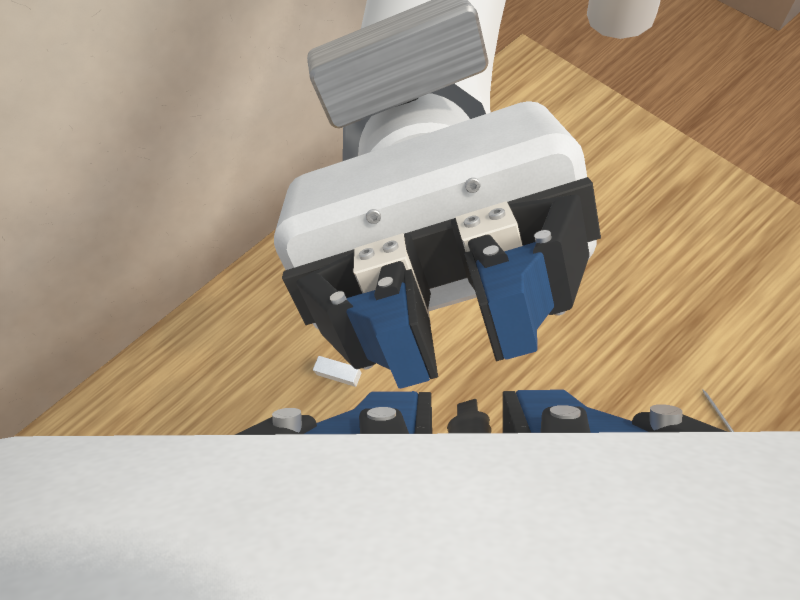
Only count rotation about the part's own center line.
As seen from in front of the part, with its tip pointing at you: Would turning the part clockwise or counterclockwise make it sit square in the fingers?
counterclockwise
